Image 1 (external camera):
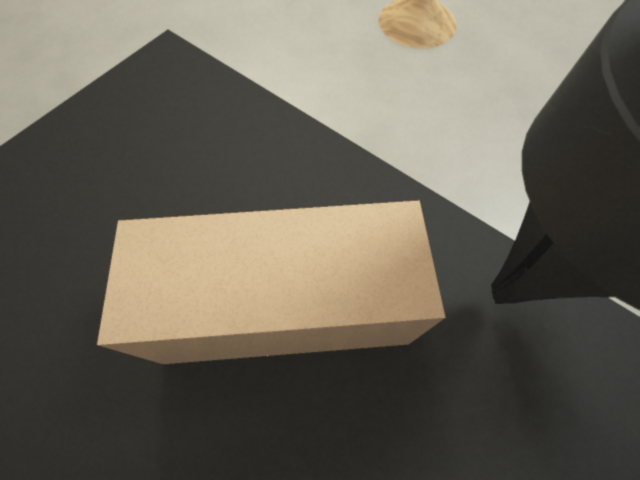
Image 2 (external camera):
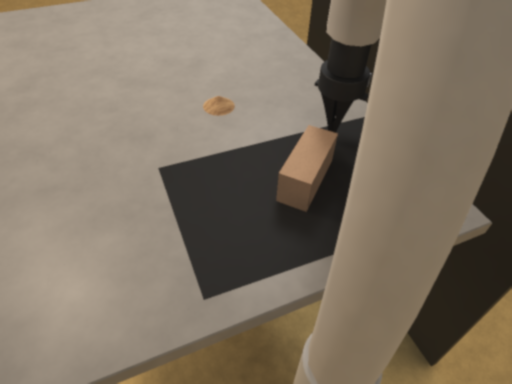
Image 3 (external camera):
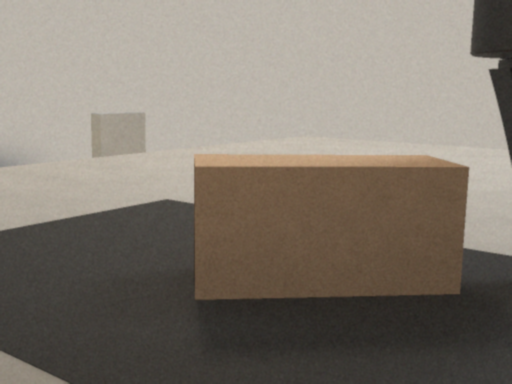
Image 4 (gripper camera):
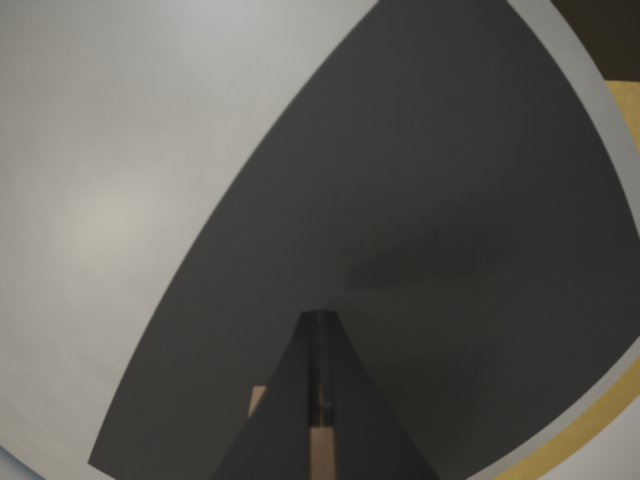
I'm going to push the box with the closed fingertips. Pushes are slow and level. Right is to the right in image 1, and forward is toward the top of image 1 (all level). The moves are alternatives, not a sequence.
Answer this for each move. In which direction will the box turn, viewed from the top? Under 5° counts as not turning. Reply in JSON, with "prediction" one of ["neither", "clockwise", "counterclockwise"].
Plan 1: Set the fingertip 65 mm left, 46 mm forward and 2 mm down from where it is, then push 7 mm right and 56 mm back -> {"prediction": "clockwise"}
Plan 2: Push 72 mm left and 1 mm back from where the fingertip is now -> {"prediction": "neither"}
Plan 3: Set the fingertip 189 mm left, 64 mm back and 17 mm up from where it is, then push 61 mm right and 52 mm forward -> {"prediction": "clockwise"}
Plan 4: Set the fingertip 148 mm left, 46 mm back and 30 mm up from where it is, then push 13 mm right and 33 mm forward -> {"prediction": "clockwise"}
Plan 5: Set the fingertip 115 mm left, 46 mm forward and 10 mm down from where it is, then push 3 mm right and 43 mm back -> {"prediction": "neither"}
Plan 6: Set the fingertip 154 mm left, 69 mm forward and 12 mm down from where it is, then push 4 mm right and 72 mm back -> {"prediction": "counterclockwise"}
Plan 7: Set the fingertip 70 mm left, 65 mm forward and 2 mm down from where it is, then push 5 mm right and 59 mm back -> {"prediction": "clockwise"}
